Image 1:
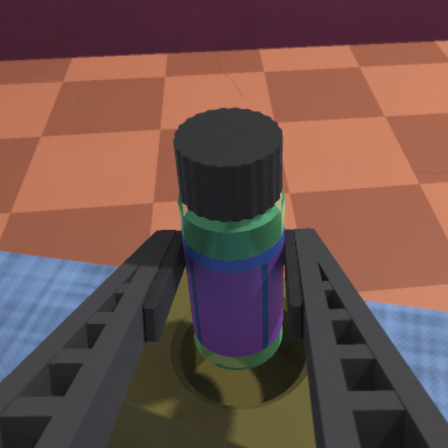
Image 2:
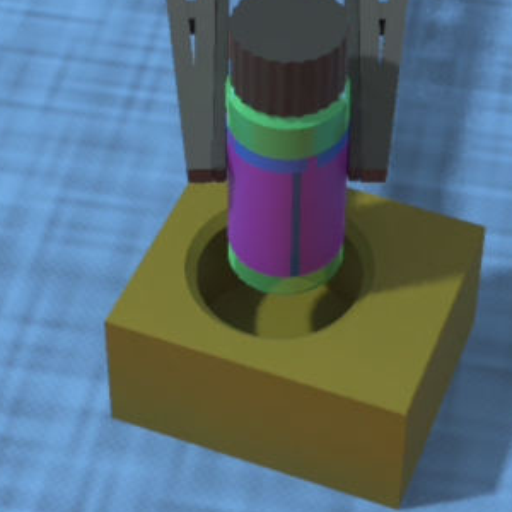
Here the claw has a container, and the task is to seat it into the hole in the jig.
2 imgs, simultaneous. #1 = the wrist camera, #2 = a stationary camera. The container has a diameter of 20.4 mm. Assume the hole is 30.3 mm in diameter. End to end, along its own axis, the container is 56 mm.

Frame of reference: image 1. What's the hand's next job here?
It's lined up and straight, so guide it straight in.
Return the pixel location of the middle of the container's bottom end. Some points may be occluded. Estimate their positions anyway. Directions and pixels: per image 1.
[239, 337]
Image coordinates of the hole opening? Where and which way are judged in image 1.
[243, 342]
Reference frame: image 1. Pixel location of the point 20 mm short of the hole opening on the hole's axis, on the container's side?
[240, 284]
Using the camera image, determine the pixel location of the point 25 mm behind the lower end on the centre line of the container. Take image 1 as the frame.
[235, 261]
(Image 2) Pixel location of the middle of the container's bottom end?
[285, 258]
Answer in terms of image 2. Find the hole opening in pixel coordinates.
[280, 265]
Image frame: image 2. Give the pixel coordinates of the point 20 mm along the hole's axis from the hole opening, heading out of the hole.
[281, 188]
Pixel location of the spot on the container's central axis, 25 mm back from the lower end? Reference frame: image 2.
[287, 160]
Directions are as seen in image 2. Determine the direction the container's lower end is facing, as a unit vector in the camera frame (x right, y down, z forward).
[-0.05, 0.76, 0.64]
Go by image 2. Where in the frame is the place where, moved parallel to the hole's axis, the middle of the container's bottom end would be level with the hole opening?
[285, 265]
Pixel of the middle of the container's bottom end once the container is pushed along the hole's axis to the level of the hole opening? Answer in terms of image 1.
[239, 342]
